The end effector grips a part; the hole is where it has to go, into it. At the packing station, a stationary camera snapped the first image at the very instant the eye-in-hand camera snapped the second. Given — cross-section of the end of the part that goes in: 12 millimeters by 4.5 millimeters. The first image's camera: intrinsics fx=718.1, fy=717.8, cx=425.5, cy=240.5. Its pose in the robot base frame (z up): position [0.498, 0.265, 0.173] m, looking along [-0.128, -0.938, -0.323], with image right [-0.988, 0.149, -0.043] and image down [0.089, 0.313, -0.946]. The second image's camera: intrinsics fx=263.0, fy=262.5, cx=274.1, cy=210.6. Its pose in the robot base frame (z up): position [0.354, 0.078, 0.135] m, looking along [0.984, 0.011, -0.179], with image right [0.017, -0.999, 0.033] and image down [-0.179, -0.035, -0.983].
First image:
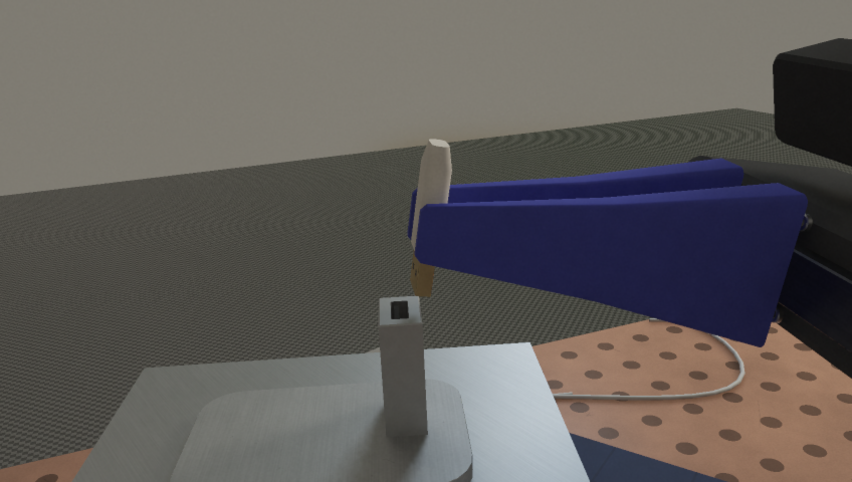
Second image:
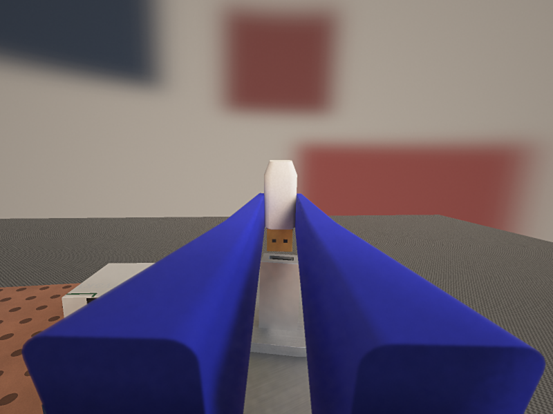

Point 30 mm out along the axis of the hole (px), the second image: (283, 199)
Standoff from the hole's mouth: 6.5 mm
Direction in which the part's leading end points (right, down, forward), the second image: [0.00, 0.94, 0.34]
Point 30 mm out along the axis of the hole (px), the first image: (393, 210)
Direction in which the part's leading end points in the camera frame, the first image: [-0.12, 0.94, 0.32]
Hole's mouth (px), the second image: (281, 258)
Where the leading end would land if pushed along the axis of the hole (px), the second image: (279, 262)
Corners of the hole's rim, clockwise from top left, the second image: (269, 255), (294, 257), (293, 260), (268, 258)

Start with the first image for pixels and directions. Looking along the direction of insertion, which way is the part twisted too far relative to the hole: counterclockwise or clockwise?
counterclockwise

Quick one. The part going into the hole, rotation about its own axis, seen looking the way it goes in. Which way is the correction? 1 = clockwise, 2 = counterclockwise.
1
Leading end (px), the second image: (279, 249)
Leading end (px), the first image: (420, 288)
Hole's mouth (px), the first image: (399, 309)
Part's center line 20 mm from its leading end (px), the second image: (280, 210)

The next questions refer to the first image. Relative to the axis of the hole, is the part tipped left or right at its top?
Right

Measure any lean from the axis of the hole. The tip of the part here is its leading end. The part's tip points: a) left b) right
a

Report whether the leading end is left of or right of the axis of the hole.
Right

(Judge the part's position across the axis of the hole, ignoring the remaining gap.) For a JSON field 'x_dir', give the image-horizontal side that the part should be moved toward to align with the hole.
left
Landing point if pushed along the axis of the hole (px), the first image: (421, 309)
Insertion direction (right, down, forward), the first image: [0.04, 0.95, 0.32]
